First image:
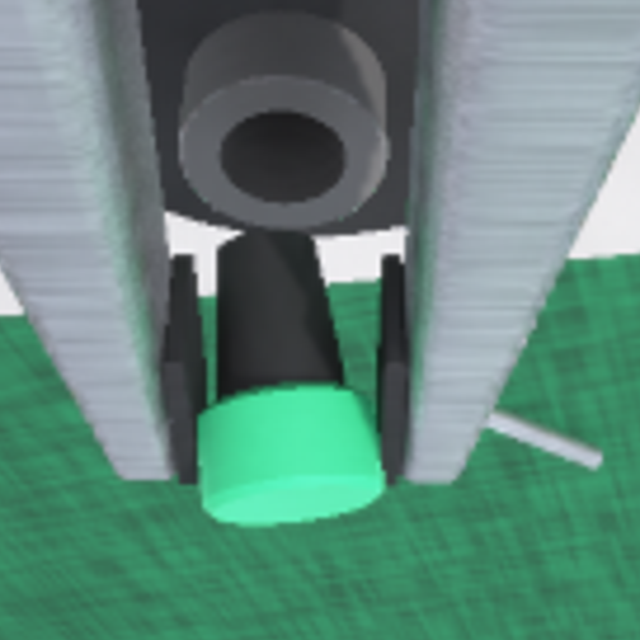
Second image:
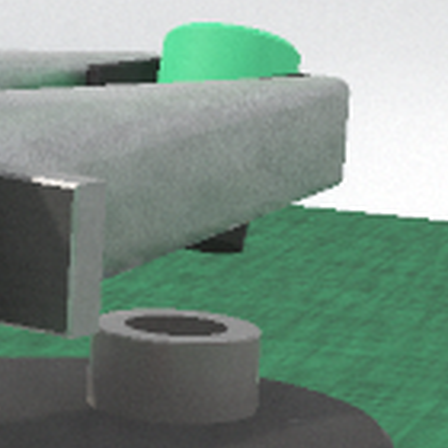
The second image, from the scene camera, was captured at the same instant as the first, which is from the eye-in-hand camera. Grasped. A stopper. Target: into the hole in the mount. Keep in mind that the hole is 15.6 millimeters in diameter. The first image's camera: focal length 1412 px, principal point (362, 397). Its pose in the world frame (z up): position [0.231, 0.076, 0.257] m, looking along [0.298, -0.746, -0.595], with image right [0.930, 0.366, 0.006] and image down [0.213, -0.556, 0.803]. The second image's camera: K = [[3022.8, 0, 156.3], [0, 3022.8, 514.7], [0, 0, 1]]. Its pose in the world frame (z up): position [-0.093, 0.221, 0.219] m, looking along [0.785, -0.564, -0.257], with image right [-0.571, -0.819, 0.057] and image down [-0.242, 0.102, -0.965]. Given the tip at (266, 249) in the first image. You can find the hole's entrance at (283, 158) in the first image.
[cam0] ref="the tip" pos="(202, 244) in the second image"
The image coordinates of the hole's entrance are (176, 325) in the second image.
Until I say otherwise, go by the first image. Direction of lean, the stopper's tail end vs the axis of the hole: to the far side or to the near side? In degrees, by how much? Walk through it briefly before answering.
If it were straight, the stopper would be seen about 48° from end-on
It's seen about 68° from end-on
Its tail end leans 68 - 48 = 20° to the far side, so its tip points to the near side
So: 20° to the far side
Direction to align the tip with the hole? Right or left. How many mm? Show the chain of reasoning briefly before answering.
Tip at (266, 249), hole at (283, 158)
Gap along the axis ≈ 12.2 mm
Pushed straight in, it lands at (269, 177)
Its miss has a component of 12.8 px left
Scale that way ≈ 8.1 px/mm
Offset = 12.8 / 8.1 = 1.6 mm
So: 1.6 mm right
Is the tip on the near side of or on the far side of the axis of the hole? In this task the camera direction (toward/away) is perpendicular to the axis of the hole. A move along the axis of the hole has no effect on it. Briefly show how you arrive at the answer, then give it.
The first image: tip at (266, 249), hole at (283, 158)
The second image: tip at (202, 244), hole at (176, 325)
Let g be the gap along the axis, d the offset away from the first image's camera, and s the offset to the right in the first image
s ≈ -1.6 mm
In the first image it looks 10.8 mm out along the axis: 0.69 g + 0.72 d = 10.8
In the second image it looks 12.3 mm out along the axis: 0.98 g + 0.16 d + 0.12 s = 12.3
Solving: g = 12.2 mm, d = 3.3 mm
So: Far side
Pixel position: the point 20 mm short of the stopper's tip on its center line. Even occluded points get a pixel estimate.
(284, 409)
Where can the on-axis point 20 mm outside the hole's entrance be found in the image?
(278, 281)
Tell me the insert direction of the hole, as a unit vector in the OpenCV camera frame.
[-0.01, -0.80, 0.60]
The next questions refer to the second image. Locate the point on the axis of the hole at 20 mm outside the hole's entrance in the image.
(184, 192)
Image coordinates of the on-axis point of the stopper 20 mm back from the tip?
(222, 114)
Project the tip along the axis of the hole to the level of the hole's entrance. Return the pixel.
(197, 324)
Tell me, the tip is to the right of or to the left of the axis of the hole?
Right
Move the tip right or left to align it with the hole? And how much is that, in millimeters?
3.2 mm left
